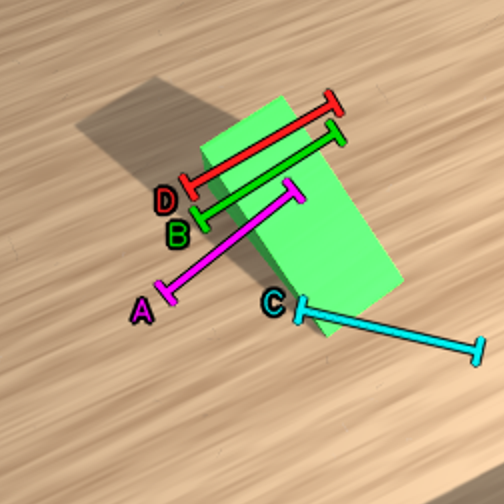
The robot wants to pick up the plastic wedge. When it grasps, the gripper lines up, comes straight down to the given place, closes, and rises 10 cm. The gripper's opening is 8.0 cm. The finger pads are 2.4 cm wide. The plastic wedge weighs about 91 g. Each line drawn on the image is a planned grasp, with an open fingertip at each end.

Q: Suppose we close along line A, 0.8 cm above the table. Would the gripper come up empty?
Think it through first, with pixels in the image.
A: Open fingertips: [165, 293] and [294, 190]
Way in: a finger hits the plastic wedge at [290, 137].
Answer: Yes.
